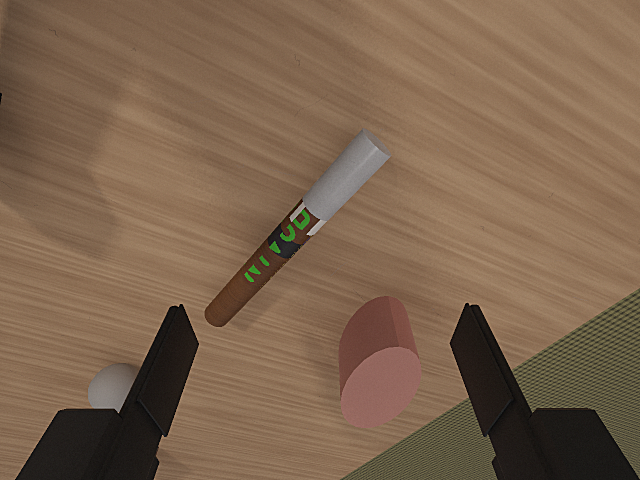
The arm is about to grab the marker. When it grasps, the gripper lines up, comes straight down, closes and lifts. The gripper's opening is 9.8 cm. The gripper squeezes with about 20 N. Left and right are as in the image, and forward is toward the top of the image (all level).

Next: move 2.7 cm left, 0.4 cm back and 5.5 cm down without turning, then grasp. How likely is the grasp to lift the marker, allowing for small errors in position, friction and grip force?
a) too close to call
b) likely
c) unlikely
b

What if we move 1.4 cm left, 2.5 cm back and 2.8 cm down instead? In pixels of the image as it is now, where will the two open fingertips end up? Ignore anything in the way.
(194, 309) and (395, 308)

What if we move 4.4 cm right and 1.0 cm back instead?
(310, 341) and (563, 340)

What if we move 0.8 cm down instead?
(198, 307) and (449, 306)

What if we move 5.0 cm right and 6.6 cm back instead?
(323, 408) and (522, 407)
